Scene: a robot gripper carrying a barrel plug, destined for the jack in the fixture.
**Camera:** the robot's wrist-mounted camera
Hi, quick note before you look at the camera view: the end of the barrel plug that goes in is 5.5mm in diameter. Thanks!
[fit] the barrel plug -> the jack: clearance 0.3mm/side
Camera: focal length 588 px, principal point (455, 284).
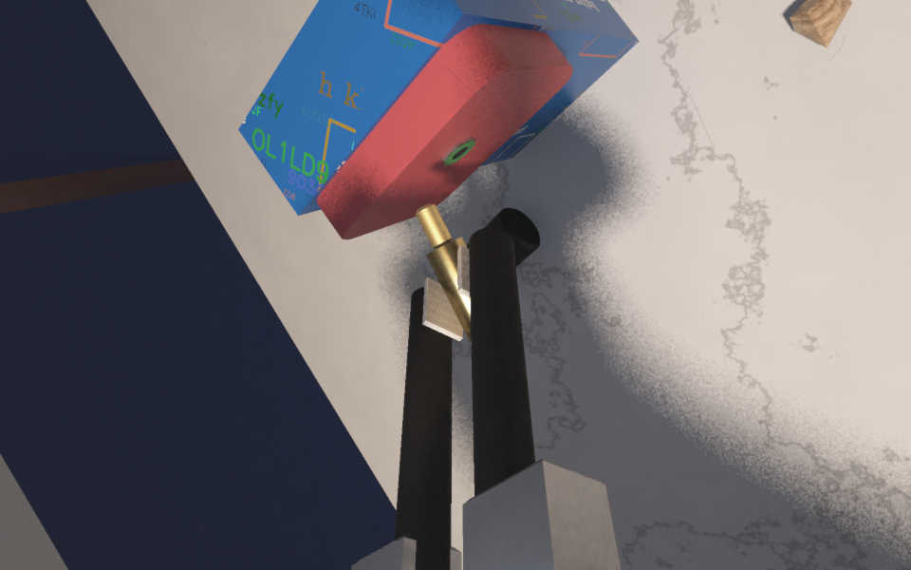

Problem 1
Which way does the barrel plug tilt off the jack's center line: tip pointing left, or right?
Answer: Right

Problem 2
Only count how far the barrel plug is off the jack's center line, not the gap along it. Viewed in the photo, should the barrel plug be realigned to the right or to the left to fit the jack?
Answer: Right

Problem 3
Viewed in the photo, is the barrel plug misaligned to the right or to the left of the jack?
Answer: Left

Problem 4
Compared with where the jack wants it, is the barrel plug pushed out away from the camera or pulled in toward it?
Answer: Pulled in

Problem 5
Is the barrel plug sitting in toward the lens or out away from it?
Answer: in

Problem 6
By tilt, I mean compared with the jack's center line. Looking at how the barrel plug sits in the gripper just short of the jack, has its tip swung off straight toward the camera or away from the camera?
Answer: Its tip has swung 5.9° toward the camera.

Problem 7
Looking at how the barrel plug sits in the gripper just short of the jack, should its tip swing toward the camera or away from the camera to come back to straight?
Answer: Its tip should swing 5.9° away from the camera.

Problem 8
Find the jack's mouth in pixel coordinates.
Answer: (460, 153)

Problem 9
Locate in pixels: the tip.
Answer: (424, 206)

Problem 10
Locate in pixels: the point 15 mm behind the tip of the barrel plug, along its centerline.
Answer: (451, 260)

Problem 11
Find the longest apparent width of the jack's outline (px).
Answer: 19 px

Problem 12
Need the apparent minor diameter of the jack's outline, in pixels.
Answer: 5 px

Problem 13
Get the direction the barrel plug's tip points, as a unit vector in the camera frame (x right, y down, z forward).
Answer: [-0.45, -0.89, -0.04]

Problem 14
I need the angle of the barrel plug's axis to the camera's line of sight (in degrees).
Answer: 84.2°

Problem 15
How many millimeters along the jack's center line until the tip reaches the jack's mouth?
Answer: 15 mm

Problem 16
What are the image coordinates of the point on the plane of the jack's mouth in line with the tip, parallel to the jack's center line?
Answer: (390, 160)

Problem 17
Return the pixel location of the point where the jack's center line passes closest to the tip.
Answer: (487, 190)

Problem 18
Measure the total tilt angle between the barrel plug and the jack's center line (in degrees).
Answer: 11.1°
